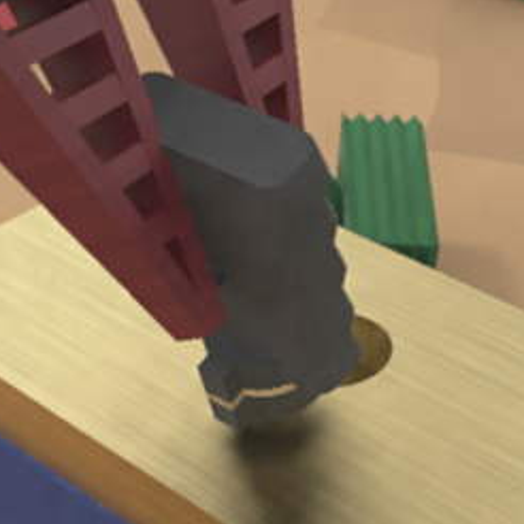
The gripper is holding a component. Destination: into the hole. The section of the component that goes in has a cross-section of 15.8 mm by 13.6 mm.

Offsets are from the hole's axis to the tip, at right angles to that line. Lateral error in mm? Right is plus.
-6.7 mm

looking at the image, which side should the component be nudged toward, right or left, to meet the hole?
right

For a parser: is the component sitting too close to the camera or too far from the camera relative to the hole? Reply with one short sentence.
It is too close to the camera.

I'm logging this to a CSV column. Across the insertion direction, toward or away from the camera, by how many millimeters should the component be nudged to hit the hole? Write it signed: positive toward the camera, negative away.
-7.9

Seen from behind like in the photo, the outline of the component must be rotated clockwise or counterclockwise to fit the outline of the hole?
clockwise

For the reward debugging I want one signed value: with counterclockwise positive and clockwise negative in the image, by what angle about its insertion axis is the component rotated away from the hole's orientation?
6°

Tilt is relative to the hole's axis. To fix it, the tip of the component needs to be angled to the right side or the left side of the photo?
It needs to be angled to the left side.

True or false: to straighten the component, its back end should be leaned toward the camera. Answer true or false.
false

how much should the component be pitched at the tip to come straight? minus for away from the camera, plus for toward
+15°
